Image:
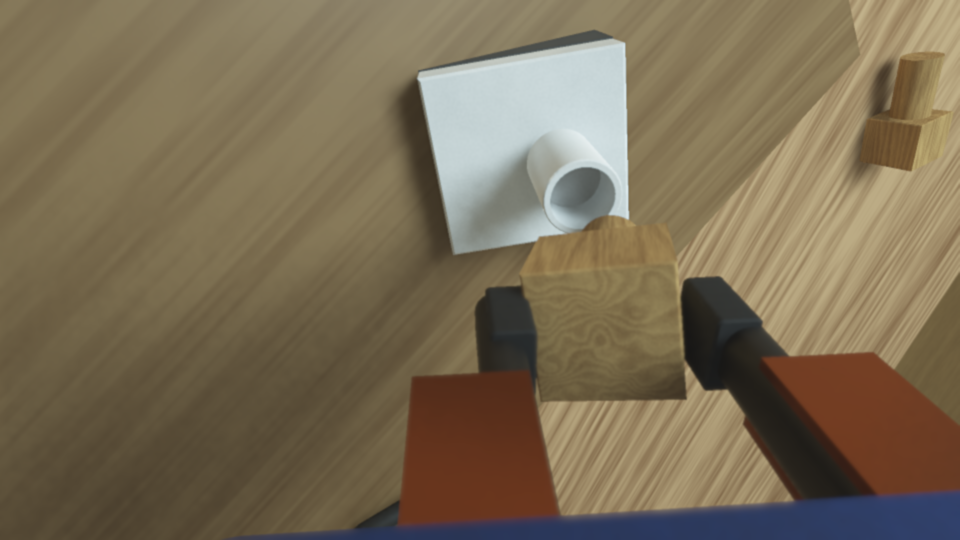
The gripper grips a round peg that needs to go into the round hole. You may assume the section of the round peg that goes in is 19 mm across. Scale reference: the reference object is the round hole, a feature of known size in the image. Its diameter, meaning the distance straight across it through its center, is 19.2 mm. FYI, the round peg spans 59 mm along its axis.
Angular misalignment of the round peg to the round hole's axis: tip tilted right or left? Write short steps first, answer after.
Tip at (610, 246)
50 mm back along its center line: (604, 318)
If it were straight, that would be at (674, 350)
The difference has a component of 70.3 px left
At about 4.71 px/mm, that's 70.3 / 4.71 = 14.9 mm
Its rear end leans asin(14.9 / 50) = 17° that way, so its tip points right
Answer: right
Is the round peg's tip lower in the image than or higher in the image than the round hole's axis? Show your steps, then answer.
Tip at (610, 246), round hole at (582, 198)
Gap along the axis ≈ 5.4 mm
Pushed straight in, it lands at (605, 238)
Its miss has a component of 40.4 px toward the bottom of the picture
Scale that way ≈ 3.13 px/mm
Offset = 40.4 / 3.13 = 12.9 mm
Answer: lower
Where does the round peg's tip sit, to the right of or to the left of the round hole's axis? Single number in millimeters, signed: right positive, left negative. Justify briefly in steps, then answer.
Tip at (610, 246), round hole at (582, 198)
Gap along the axis ≈ 5.4 mm
Pushed straight in, it lands at (605, 238)
Its miss has a component of 26.9 px right
Scale that way ≈ 3.33 px/mm
Offset = 26.9 / 3.33 = 8.1 mm
Answer: 8.1
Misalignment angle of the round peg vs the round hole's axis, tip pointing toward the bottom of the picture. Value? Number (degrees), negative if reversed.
8
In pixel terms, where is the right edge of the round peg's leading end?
(643, 248)
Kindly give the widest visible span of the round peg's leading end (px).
66
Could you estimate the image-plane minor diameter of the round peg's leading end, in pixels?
61
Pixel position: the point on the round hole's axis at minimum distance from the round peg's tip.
(587, 205)
